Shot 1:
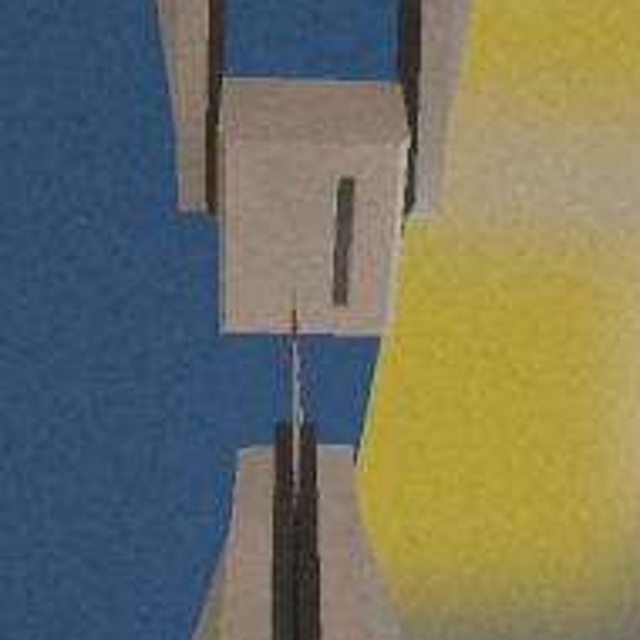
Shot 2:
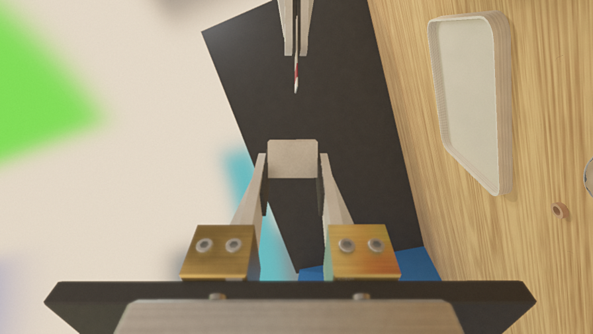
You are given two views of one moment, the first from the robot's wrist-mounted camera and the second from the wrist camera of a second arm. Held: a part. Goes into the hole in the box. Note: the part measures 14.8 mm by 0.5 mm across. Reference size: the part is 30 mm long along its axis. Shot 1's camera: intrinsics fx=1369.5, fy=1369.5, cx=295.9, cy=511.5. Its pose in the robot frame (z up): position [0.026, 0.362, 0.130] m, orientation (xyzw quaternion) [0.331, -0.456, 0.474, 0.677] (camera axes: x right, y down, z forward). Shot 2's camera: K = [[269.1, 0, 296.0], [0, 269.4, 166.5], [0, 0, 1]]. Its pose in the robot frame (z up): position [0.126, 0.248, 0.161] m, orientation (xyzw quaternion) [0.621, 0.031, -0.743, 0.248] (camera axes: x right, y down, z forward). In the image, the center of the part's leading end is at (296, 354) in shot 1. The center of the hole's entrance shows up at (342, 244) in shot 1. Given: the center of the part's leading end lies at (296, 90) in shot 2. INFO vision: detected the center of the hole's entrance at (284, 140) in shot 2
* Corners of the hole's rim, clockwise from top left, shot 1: (338, 178), (354, 178), (346, 306), (331, 306)
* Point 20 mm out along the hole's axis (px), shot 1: (347, 335)
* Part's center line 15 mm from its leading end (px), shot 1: (296, 440)
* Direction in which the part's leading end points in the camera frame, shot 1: [0.00, -0.62, 0.79]
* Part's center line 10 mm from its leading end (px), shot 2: (296, 67)
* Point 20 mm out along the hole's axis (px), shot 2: (284, 96)
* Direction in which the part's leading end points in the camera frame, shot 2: [0.00, 1.00, 0.07]
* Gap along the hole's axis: 23.1 mm
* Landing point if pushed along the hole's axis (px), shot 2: (296, 140)
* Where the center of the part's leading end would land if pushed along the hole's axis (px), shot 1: (295, 247)
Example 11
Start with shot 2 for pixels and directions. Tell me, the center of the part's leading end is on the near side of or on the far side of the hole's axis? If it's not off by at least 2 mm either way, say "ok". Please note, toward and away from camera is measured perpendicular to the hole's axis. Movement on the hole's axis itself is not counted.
ok
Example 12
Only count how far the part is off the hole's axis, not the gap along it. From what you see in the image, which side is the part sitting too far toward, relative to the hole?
The right
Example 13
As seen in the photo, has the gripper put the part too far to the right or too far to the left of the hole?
It has put it too far to the right.
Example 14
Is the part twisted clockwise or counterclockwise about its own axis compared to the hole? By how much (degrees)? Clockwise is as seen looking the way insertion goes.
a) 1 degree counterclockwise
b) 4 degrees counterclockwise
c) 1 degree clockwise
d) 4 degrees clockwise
b
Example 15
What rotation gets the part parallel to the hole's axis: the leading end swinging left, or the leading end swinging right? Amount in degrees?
0 degrees
